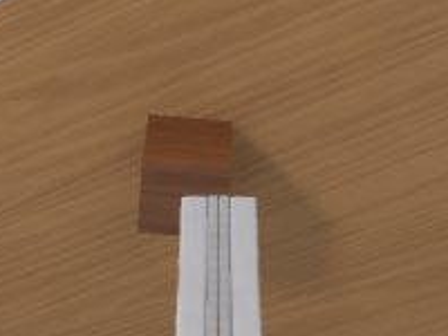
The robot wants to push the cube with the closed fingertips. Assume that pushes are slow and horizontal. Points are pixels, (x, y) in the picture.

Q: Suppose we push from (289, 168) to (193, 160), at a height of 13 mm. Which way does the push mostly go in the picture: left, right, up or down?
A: left

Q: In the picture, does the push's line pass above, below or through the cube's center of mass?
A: Above it

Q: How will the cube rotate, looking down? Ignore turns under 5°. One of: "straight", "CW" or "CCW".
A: CCW
